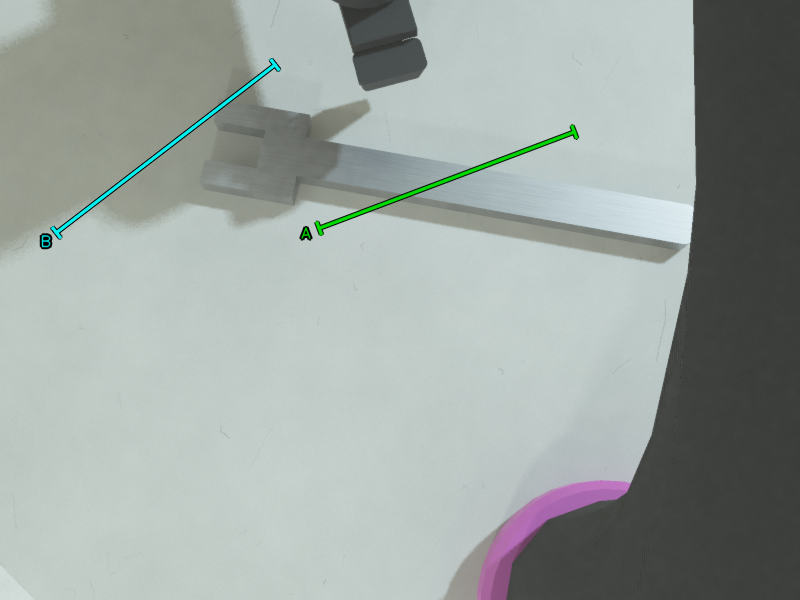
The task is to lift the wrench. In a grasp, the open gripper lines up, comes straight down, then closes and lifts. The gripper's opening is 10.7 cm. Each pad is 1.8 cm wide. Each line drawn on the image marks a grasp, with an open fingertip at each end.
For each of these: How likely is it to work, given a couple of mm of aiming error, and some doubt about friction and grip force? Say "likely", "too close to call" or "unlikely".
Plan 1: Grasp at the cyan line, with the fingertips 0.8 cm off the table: unlikely
